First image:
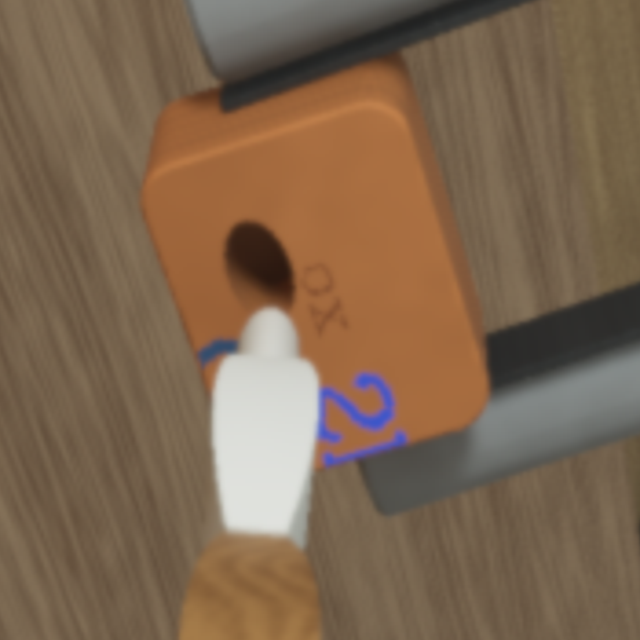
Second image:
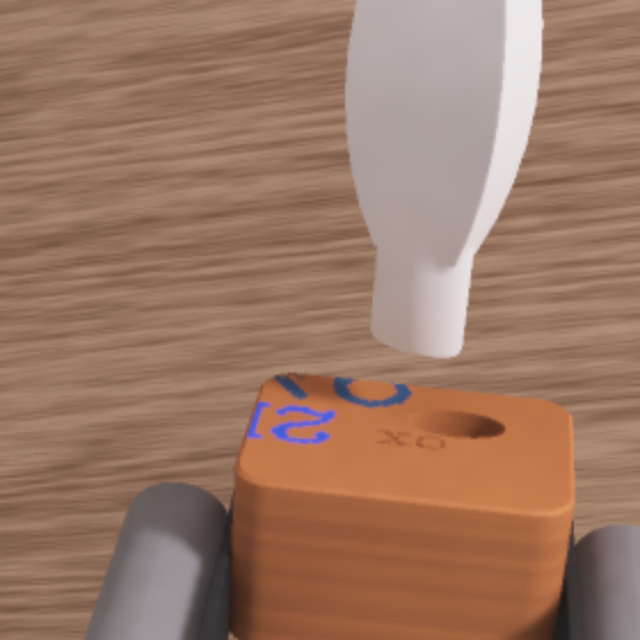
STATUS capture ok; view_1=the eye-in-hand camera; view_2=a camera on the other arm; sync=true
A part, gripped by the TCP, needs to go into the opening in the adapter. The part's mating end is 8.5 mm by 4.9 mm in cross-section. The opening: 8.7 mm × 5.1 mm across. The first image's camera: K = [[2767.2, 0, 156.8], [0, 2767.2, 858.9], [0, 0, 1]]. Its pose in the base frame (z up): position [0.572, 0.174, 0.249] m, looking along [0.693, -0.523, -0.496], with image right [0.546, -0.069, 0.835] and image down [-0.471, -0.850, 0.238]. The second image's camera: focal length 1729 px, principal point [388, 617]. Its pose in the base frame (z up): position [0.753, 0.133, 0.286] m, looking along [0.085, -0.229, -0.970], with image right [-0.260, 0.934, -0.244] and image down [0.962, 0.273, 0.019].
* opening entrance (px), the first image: [259, 272]
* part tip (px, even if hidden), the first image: [267, 358]
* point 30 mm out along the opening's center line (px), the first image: [244, 434]
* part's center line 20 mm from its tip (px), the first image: [259, 469]
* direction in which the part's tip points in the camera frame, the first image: [0.06, -0.54, 0.84]
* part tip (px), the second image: [415, 342]
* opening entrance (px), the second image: [456, 424]
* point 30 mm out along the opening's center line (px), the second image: [495, 78]
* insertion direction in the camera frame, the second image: [-0.08, 0.84, 0.54]
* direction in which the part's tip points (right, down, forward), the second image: [-0.09, 0.83, 0.55]
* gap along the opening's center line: 7.0 mm
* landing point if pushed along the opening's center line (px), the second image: [408, 416]
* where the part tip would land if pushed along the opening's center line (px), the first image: [270, 323]

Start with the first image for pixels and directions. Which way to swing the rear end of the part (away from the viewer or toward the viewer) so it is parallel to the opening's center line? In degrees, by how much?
0 deg

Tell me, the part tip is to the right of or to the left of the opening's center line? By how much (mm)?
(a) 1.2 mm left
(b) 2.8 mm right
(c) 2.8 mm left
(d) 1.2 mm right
d

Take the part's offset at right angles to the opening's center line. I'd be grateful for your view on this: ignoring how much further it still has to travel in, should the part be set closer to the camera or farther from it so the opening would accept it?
closer

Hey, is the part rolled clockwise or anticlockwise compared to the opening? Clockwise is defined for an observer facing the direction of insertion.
clockwise
